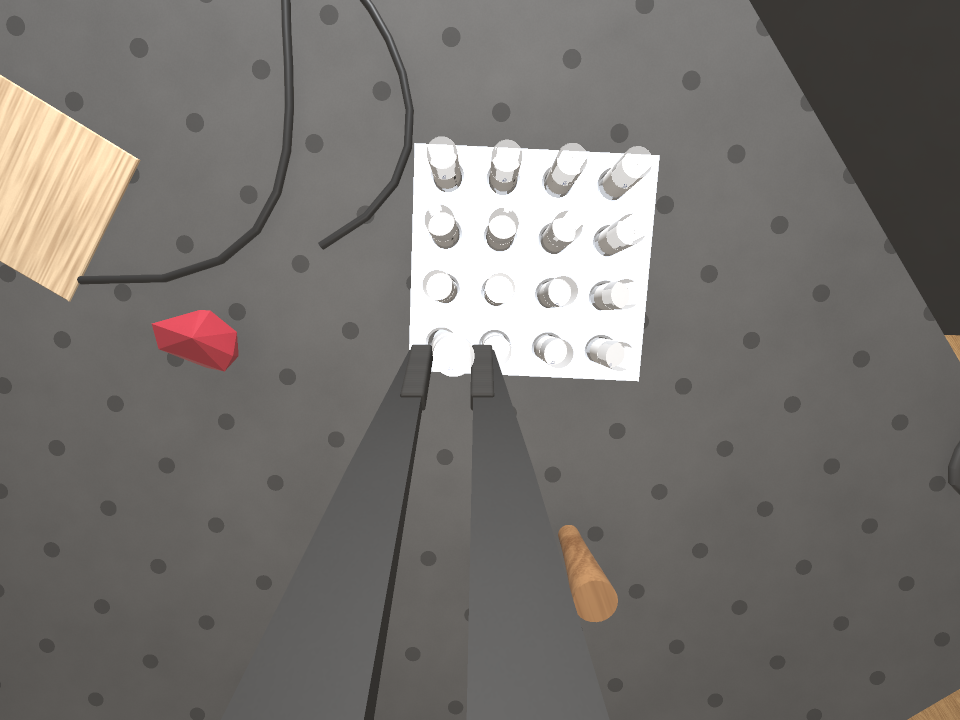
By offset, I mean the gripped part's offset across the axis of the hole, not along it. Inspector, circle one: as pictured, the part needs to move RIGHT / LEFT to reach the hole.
Left

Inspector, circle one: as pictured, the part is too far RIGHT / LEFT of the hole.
Right

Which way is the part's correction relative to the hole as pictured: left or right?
Left

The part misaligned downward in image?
No

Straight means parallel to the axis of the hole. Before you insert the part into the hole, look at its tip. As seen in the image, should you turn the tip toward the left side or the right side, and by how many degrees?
The right side, 7.6 degrees

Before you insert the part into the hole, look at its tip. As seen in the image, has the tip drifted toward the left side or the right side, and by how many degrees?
The left side, 7.6 degrees

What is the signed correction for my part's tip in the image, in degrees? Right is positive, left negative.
7.6°
